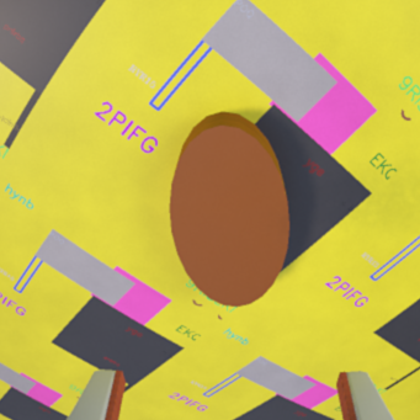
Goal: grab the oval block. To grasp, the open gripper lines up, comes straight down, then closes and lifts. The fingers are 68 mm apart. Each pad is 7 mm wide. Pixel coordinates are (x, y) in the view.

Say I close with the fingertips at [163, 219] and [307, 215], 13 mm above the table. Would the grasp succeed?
Yes
